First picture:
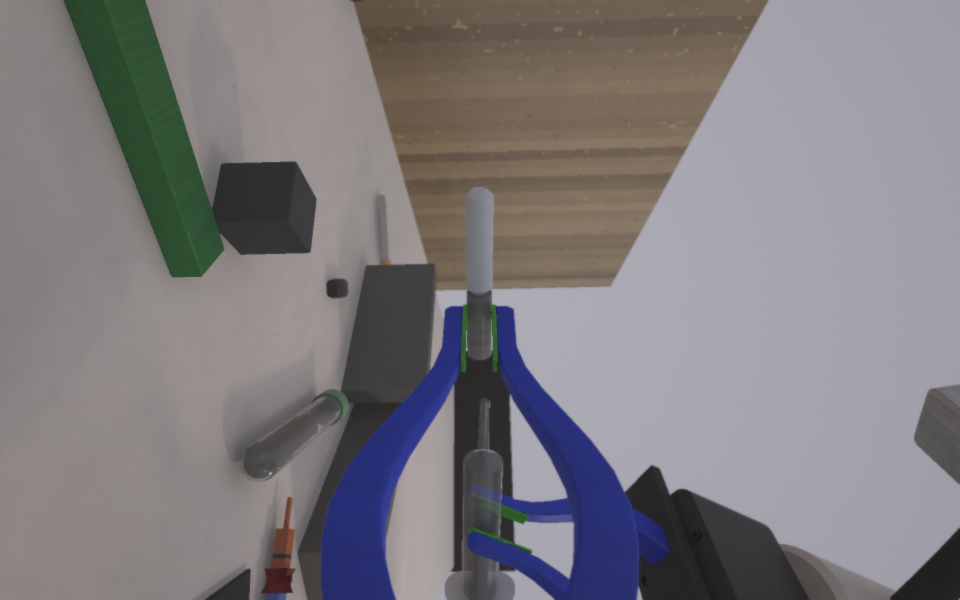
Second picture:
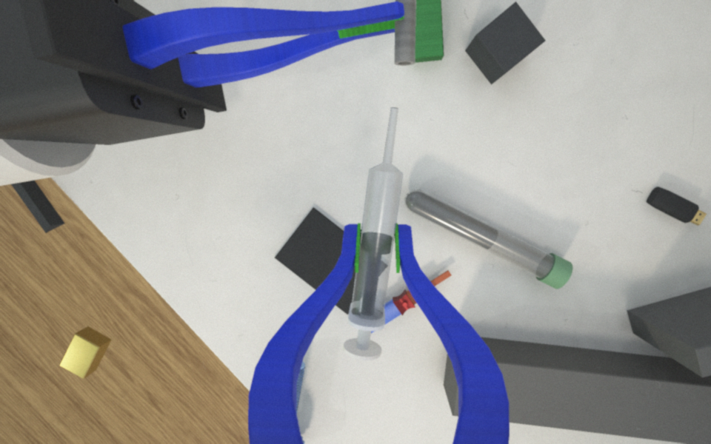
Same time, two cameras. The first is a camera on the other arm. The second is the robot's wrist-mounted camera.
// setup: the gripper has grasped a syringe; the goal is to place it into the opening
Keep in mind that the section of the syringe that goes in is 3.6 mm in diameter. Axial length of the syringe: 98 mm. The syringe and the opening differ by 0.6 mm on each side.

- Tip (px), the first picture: (484, 400)
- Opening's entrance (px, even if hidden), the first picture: (479, 353)
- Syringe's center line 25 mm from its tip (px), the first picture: (483, 464)
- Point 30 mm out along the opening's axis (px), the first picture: (479, 426)
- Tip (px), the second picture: (394, 107)
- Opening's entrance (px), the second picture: (404, 63)
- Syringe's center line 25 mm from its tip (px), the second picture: (385, 174)
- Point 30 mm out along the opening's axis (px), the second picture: (403, 145)
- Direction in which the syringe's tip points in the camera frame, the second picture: [0.12, -0.98, -0.17]
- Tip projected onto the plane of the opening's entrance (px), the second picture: (395, 62)
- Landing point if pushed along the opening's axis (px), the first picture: (485, 359)
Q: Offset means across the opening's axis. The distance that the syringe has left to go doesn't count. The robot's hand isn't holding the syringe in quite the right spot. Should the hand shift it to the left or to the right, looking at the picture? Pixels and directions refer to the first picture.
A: It should shift it to the left.
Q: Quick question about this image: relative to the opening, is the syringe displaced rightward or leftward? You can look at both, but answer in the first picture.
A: It's displaced rightward.
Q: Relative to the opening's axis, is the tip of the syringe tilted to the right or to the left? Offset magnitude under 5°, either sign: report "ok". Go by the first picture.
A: ok
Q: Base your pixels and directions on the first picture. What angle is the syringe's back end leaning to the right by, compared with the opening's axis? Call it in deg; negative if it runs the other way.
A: -1
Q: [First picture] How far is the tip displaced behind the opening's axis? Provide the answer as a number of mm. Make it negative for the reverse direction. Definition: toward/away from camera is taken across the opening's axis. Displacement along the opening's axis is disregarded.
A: -4
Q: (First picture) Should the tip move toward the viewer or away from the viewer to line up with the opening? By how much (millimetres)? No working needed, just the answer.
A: 4 mm away
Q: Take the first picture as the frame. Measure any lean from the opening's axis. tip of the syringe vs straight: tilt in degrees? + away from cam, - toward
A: +7°
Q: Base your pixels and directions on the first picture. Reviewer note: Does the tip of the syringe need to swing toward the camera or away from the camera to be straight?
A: The tip needs to swing 7° toward the camera.
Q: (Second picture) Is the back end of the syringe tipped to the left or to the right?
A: left
